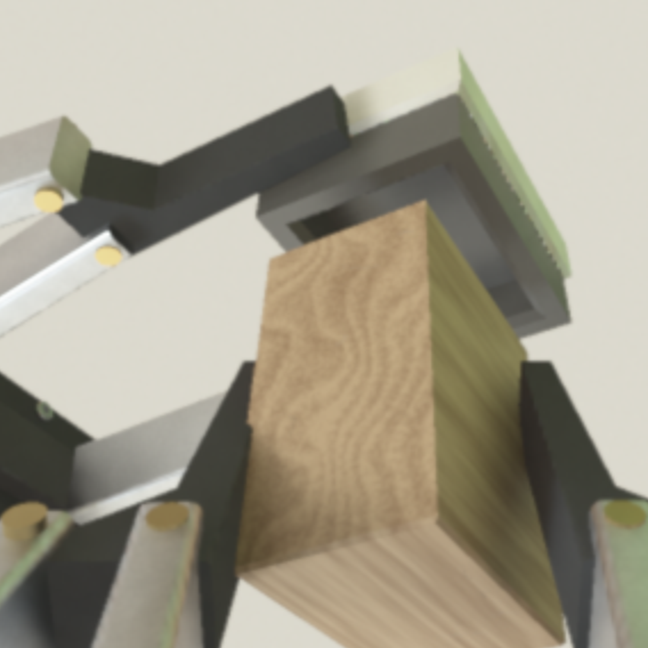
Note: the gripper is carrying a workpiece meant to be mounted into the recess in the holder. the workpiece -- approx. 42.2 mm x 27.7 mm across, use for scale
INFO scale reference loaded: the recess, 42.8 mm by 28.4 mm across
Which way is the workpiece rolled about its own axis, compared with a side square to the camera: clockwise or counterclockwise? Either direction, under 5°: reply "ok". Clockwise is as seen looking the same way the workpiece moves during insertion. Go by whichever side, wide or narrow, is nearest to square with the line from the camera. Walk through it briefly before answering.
Across its leading end, its midline runs from (338, 327) to (477, 280)
Square to the camera, that would run from (328, 306) to (483, 303)
So it's rolled about 26° counterclockwise
Answer: counterclockwise
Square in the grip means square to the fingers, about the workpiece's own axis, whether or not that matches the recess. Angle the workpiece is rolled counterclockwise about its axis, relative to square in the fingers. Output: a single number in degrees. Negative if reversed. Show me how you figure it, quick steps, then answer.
Across its leading end, its midline runs from (338, 327) to (477, 280)
Square in the fingers, that would run from (328, 305) to (483, 304)
So it's rolled about 27° counterclockwise
Answer: 27
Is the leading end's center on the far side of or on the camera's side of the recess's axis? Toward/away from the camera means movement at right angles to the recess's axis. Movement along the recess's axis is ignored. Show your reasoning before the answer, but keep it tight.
Leading end at (406, 304), recess at (424, 273)
Gap along the axis ≈ 13.8 mm
Pushed straight in, it lands at (405, 246)
Its miss has a component of 27.9 px towards the camera
Scale that way ≈ 3.69 px/mm
Offset = 27.9 / 3.69 = 7.6 mm
Answer: camera's side
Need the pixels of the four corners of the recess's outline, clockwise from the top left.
(299, 227), (444, 171), (535, 315), (408, 356)
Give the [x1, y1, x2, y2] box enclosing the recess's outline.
[299, 171, 535, 356]
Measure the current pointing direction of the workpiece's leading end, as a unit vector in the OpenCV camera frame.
[-0.02, -0.70, 0.71]
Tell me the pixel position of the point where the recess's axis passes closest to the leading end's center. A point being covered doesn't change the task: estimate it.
(426, 332)
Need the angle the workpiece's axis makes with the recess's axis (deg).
0
